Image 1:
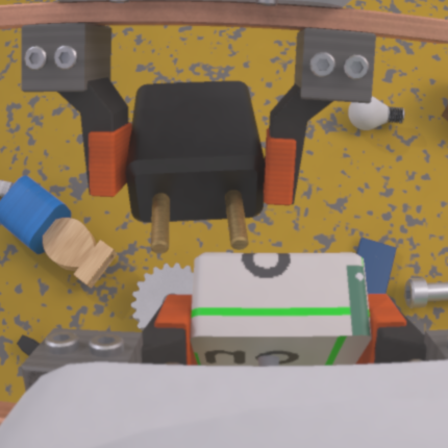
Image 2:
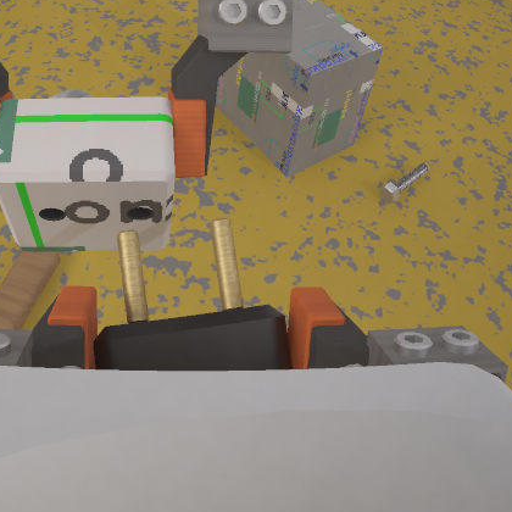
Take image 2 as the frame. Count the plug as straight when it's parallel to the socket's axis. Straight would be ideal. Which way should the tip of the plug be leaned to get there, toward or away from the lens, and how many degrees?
Away from the lens, 16.1°
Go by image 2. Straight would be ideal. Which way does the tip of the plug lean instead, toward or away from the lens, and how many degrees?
Toward the lens, 16.1°
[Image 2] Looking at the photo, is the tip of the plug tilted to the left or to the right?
To the left.
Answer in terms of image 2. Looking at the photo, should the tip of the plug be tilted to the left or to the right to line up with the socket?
To the right.
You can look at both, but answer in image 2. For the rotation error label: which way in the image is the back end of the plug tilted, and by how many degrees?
Right, 6.5°
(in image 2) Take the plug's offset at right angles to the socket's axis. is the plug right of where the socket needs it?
yes
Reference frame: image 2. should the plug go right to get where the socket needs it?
no
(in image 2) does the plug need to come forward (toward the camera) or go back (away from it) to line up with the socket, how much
back, 5.8 mm
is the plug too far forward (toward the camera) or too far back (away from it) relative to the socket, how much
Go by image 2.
too far forward, 5.8 mm
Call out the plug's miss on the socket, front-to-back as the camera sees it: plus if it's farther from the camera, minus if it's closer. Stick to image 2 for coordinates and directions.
-5.8 mm
